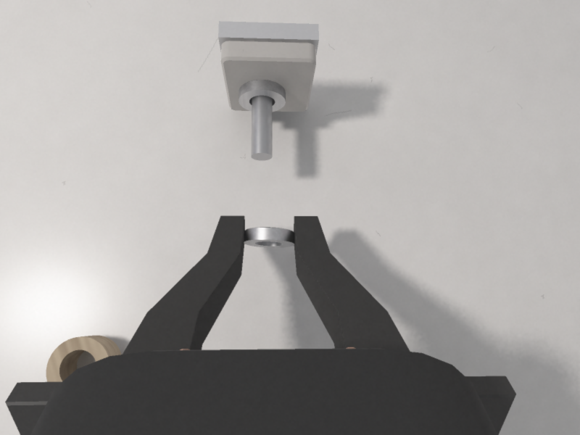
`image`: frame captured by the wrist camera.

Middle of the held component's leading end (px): (269, 231)
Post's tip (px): (261, 156)
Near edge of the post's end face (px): (261, 152)
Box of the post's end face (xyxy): [251, 152, 272, 160]
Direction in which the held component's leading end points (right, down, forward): [0.03, -0.97, 0.22]
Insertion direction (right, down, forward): [-0.01, -0.97, 0.23]
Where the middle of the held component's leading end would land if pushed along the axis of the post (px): (270, 156)
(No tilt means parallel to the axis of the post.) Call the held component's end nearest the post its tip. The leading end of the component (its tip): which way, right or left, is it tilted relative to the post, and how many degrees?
Right, 1.9°
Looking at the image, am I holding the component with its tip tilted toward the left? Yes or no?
No
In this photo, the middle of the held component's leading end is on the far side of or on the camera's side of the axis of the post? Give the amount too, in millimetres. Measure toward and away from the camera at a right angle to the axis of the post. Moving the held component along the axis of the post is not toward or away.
Camera's side, 0.9 mm
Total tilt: 2.0°
